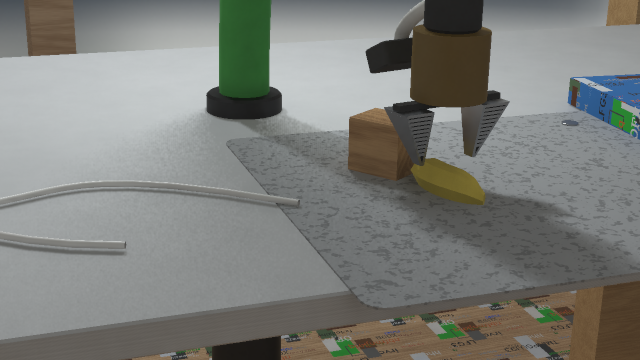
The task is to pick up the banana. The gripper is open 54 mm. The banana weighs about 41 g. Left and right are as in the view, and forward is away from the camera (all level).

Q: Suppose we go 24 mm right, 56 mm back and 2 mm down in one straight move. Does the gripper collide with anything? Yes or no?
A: No
